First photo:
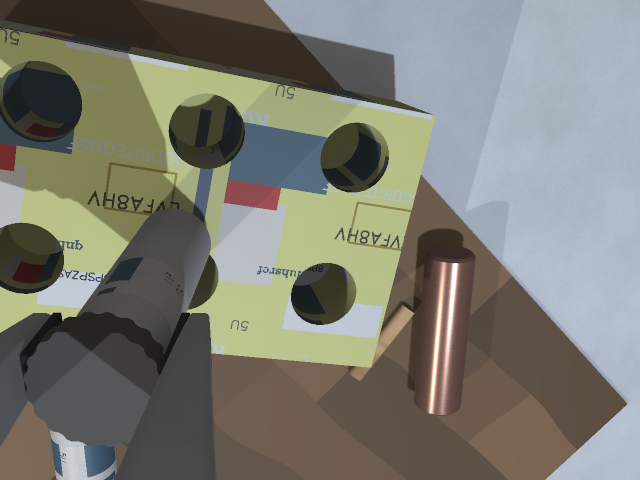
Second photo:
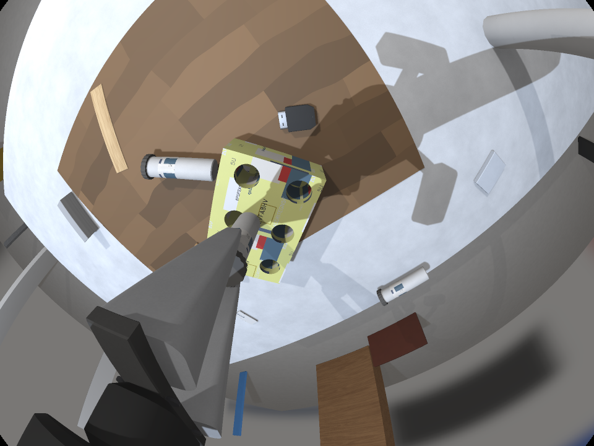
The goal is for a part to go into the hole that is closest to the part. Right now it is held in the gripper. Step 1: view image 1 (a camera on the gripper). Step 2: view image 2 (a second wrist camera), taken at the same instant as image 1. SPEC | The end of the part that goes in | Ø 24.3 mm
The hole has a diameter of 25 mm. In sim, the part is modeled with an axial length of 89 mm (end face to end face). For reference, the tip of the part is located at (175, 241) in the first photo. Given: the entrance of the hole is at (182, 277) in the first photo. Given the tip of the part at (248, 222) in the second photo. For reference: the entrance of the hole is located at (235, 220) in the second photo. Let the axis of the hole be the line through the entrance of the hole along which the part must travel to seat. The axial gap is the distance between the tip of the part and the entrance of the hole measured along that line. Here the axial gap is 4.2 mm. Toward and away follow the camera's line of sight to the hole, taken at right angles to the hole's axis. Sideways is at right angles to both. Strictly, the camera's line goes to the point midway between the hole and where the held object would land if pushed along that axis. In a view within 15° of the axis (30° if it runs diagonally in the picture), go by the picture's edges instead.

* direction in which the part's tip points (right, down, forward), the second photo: [0.00, -0.35, 0.94]
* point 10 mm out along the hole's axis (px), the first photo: (183, 288)
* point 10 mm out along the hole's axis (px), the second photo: (233, 226)
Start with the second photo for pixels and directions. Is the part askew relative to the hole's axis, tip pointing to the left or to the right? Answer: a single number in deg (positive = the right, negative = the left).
5.6
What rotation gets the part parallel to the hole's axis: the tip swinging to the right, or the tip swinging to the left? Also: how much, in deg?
left, 5.6 degrees
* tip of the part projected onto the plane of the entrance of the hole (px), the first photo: (175, 237)
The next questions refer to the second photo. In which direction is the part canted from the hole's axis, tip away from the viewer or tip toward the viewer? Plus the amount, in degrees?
away, 11.4 degrees
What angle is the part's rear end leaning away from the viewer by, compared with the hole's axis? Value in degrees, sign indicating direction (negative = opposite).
-11.4
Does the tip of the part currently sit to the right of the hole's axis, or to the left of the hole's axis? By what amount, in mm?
right, 13.8 mm
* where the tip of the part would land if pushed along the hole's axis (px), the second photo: (249, 220)
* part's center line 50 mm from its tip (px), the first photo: (139, 308)
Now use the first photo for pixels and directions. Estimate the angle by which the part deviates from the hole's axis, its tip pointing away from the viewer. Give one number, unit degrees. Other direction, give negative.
-2.0
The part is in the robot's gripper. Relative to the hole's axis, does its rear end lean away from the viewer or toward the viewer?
away
